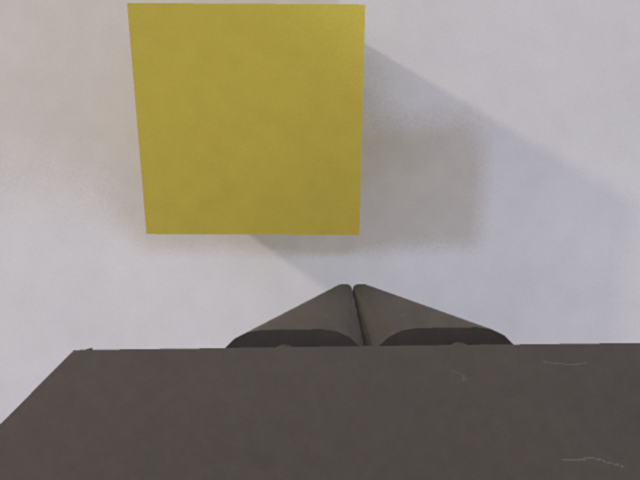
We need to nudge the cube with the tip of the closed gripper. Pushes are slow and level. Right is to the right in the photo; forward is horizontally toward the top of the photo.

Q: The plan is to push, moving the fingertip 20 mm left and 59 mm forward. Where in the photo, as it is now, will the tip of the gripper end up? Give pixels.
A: (285, 103)

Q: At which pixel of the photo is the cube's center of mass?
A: (261, 121)

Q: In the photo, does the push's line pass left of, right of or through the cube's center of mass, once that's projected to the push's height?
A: Right of it

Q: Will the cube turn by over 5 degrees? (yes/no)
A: yes
